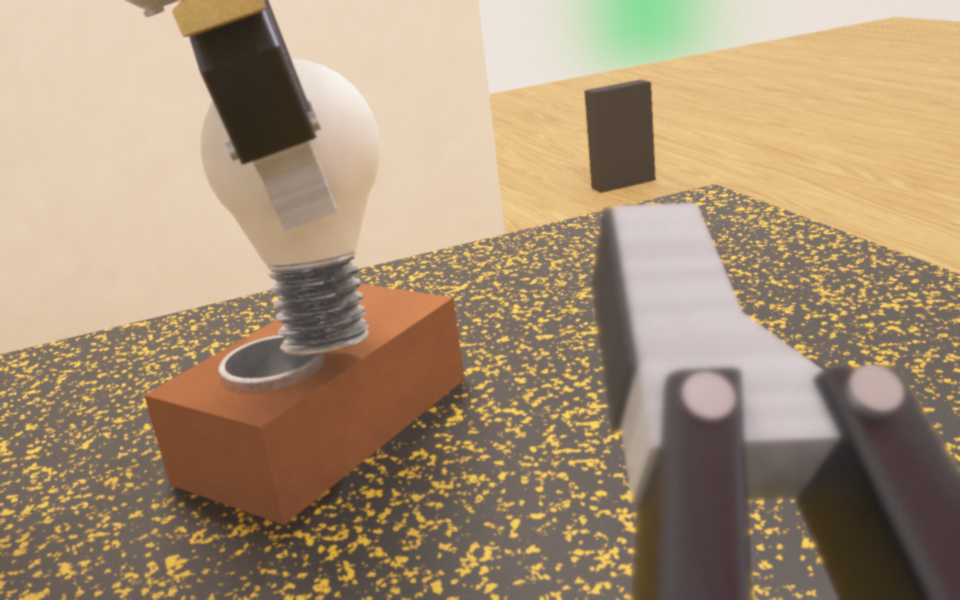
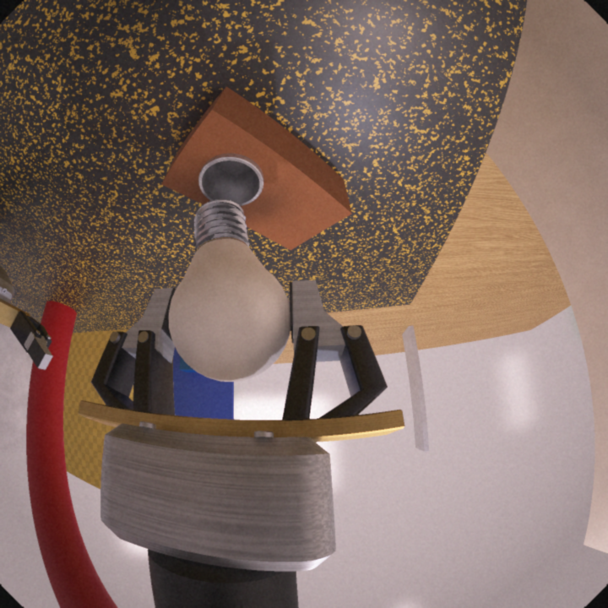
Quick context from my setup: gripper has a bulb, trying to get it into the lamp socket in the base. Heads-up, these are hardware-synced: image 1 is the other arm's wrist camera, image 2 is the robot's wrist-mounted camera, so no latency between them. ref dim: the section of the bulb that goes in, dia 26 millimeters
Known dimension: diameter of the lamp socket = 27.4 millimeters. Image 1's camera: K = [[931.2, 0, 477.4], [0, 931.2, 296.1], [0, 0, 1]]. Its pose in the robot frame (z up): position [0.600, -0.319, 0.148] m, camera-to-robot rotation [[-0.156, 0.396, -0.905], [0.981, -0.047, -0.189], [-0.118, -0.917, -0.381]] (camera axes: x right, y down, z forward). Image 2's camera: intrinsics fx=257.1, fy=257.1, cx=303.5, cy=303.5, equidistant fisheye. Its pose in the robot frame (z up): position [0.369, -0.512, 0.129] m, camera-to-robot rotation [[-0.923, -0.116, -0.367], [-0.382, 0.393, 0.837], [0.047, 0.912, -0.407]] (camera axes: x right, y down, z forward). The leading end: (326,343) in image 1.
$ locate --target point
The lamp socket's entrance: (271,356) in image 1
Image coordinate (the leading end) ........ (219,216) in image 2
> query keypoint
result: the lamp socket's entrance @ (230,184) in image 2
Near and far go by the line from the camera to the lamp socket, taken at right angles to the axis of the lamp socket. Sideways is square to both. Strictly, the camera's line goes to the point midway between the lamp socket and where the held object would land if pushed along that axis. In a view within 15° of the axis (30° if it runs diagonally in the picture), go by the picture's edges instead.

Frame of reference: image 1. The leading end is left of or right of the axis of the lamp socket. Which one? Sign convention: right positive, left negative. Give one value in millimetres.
16.1
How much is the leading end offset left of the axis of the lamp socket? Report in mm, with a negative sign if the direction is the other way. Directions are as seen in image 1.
-16.1
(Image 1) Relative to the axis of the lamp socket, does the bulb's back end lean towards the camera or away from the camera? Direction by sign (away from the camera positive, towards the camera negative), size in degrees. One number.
11
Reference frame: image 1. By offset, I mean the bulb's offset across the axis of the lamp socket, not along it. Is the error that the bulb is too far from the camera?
No
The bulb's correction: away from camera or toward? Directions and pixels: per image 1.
Away from the camera.
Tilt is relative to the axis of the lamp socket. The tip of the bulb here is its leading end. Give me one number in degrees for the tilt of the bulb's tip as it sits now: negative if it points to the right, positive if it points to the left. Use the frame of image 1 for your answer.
+2°
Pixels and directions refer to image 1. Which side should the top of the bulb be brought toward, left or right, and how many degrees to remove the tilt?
Left, 2°
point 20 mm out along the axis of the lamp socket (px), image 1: (257,294)
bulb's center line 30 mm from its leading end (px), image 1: (308,241)
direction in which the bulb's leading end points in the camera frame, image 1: [0.14, 0.97, 0.20]
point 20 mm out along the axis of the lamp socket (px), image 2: (224,214)
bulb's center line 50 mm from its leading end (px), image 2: (228,306)
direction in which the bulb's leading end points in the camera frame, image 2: [-0.24, -0.90, 0.37]
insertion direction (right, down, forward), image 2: [-0.05, -0.91, 0.41]
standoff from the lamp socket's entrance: 4.3 mm
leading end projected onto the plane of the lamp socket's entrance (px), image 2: (220,210)
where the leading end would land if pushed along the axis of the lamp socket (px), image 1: (328,357)
